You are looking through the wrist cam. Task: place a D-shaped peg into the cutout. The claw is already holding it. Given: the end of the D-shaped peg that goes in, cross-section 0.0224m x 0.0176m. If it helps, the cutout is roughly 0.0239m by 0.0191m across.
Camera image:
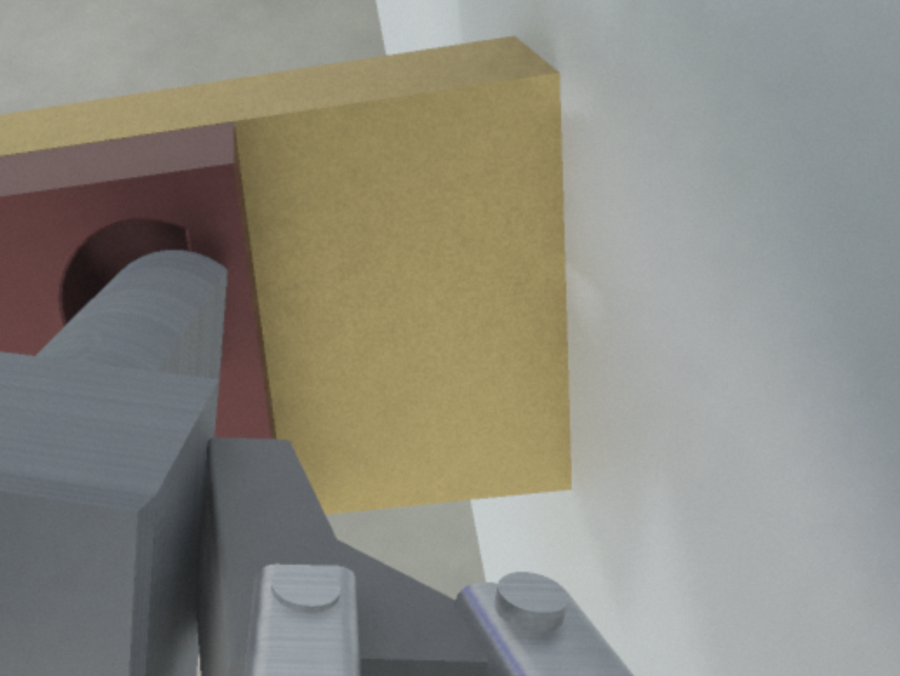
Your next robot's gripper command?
Swing the D-shaped peg's back end 10 degrees right and 4 degrees to the far side, pivoting on its tip. Twist it 11 degrees counterclockwise, as seen from its back end. Move the D-shaped peg 5 mm left and 2 mm to the near side. Then slide it straight in.
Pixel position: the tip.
[177, 328]
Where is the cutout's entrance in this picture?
[145, 302]
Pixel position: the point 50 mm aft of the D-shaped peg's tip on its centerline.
[75, 470]
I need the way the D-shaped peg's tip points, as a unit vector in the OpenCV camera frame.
[0.25, -0.32, 0.91]
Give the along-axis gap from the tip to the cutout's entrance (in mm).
4 mm
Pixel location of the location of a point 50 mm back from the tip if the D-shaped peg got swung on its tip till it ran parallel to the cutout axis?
[155, 513]
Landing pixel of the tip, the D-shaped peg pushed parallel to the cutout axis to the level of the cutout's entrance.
[178, 318]
